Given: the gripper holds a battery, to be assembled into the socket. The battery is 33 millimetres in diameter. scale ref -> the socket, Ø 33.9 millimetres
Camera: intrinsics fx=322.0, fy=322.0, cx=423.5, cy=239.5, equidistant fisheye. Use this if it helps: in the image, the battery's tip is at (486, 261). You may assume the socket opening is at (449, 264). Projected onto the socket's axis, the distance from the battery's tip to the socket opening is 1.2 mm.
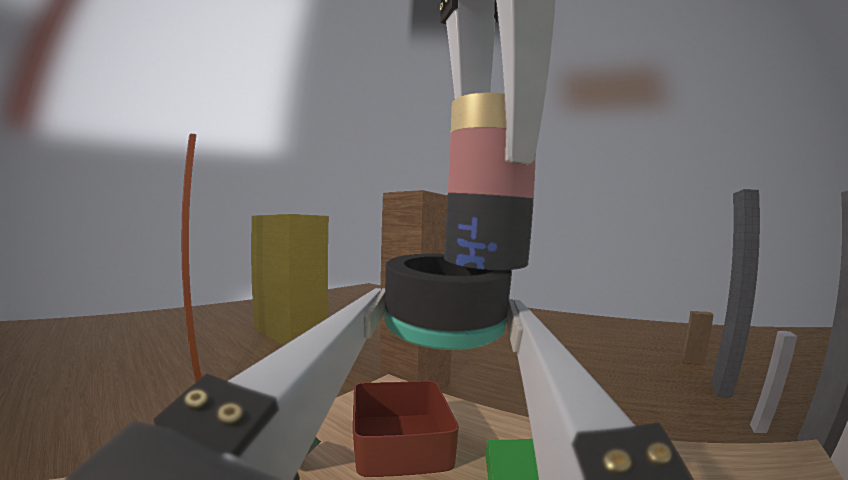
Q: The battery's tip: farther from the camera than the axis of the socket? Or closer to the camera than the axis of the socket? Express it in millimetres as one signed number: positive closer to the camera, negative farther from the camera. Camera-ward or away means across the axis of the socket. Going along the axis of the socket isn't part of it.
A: -6
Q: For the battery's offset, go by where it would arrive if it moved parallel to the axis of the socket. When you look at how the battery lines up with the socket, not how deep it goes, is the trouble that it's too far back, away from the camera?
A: Yes
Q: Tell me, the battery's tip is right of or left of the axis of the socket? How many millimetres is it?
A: right, 14 mm
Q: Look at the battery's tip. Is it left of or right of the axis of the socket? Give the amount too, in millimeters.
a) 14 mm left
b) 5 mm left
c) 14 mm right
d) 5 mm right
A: c
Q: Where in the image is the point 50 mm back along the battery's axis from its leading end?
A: (493, 132)
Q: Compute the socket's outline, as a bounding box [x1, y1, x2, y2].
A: [403, 256, 494, 276]
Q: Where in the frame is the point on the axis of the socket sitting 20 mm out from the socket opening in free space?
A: (452, 211)
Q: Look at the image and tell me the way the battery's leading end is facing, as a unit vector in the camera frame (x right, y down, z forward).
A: [-0.05, 0.99, 0.13]
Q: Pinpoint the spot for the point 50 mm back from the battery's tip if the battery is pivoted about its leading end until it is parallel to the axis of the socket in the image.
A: (493, 132)
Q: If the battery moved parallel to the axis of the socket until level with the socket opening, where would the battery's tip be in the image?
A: (485, 264)
